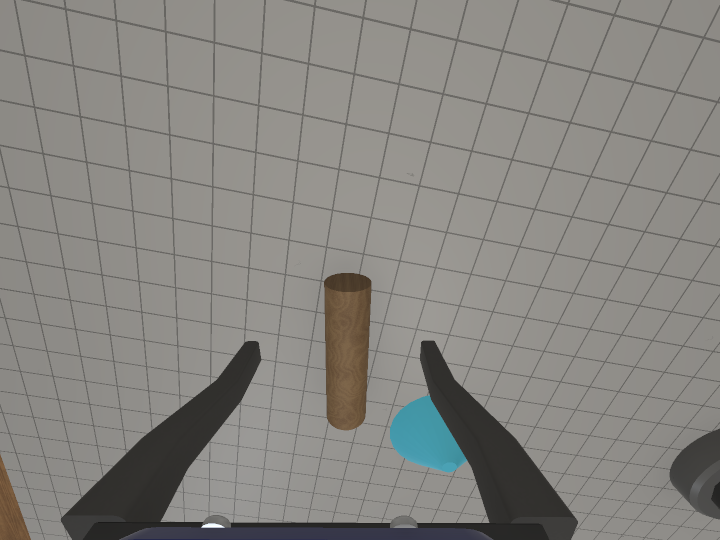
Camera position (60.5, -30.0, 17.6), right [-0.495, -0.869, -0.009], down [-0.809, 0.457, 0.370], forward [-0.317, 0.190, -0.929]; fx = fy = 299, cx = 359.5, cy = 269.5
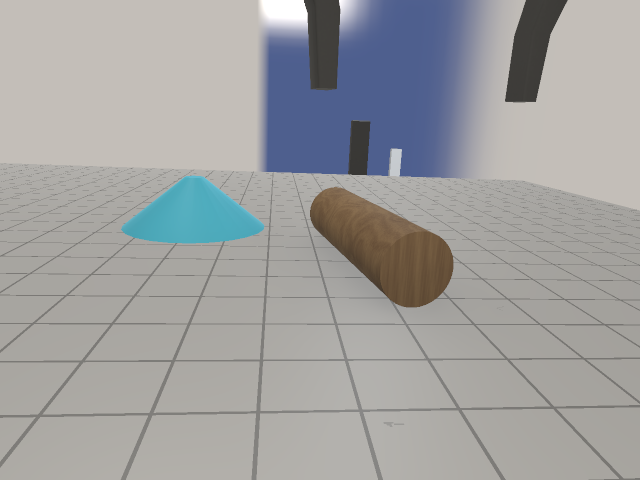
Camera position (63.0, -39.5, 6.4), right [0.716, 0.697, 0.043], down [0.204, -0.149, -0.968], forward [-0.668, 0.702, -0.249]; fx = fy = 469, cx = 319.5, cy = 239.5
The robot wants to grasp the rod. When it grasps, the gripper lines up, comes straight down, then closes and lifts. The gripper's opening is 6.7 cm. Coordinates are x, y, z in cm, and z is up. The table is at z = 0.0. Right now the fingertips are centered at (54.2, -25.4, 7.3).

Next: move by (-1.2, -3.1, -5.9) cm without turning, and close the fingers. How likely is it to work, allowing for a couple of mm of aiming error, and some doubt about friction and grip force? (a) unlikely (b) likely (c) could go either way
a

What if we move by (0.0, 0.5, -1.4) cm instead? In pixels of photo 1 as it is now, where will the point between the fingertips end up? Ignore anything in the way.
(333, 336)

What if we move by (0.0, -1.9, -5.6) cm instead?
(374, 278)
